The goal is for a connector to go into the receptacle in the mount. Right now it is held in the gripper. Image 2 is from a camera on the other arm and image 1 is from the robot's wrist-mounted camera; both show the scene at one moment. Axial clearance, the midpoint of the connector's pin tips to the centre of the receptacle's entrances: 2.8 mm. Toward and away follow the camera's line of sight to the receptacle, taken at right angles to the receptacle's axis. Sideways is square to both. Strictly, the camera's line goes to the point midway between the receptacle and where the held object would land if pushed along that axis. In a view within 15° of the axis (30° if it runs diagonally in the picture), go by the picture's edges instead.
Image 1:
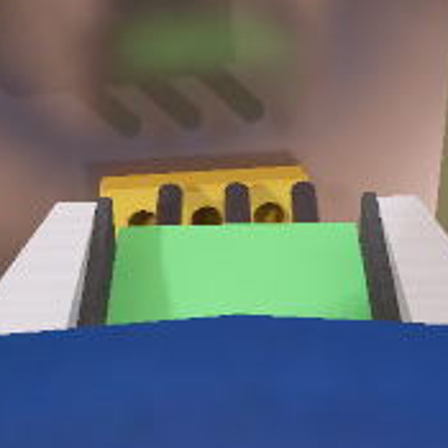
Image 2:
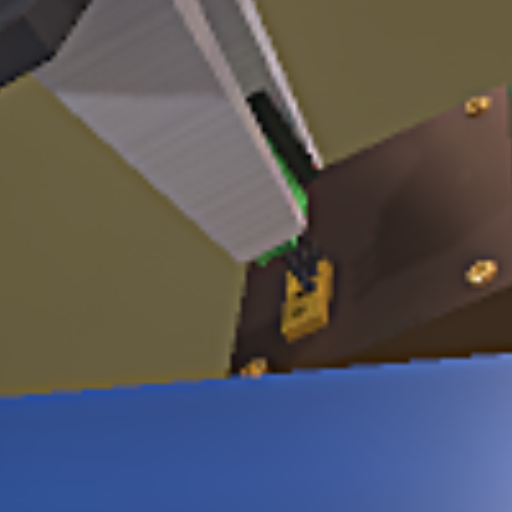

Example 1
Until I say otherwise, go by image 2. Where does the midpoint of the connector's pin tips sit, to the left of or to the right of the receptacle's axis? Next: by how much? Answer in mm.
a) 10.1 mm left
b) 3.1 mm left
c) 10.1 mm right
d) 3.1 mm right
d
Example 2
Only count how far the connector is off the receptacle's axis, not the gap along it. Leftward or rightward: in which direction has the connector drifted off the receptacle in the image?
Rightward
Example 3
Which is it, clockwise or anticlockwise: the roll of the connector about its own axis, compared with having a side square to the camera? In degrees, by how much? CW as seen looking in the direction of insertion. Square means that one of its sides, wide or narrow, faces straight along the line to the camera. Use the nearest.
Unclear from this view: probably between 46.0° clockwise and 16.0° clockwise. I'd look again from closer, or from another side.
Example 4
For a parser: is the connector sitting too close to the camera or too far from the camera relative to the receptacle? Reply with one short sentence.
It is too close to the camera.
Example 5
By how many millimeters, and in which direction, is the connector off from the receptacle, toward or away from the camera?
3.5 mm toward the camera
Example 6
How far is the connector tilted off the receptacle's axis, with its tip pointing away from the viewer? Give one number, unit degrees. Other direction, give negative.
-5.7
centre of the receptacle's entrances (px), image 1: (206, 222)
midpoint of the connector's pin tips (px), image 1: (236, 193)
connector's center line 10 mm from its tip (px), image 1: (238, 270)
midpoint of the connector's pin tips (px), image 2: (315, 275)
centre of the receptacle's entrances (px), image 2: (302, 291)
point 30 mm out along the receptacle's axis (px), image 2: (198, 137)
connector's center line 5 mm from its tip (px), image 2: (297, 249)
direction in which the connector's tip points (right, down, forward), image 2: [0.48, 0.77, 0.43]
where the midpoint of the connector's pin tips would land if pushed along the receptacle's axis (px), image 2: (324, 289)
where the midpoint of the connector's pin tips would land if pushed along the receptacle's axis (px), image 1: (233, 175)
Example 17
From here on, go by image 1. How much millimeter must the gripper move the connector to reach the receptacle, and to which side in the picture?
2.7 mm to the left
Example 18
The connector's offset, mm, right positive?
2.7 mm
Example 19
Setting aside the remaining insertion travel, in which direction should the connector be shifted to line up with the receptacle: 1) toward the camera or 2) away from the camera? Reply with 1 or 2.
2
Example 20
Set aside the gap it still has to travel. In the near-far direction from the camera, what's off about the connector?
It's too near the camera.
